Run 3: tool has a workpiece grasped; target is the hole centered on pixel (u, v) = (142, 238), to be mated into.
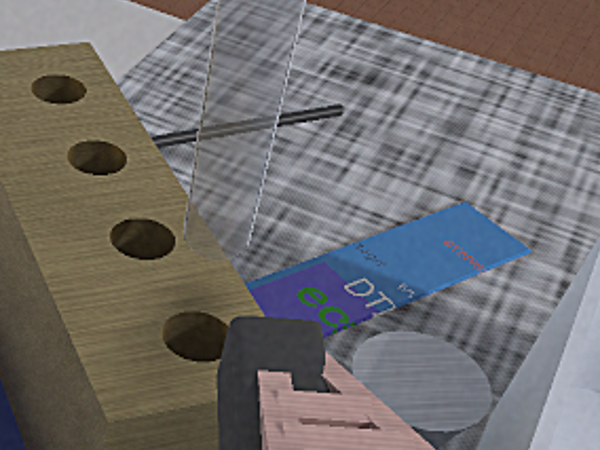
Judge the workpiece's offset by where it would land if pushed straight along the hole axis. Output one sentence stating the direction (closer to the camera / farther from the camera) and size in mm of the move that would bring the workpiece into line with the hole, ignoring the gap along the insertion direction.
Move it 5.8 mm farther from the camera.
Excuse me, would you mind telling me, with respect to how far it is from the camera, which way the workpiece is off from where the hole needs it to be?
Too near the camera
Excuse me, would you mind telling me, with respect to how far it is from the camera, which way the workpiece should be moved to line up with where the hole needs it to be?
Farther from the camera
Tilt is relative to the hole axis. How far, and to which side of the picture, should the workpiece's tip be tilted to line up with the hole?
2° to the left
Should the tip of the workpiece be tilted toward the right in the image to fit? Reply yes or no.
no
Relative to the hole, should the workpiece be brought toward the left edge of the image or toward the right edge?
It should be brought toward the left edge.
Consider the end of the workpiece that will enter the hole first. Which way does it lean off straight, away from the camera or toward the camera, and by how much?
Away from the camera, 8°
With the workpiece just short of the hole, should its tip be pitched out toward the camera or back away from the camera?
Out toward the camera
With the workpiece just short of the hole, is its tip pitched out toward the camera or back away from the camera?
Back away from the camera
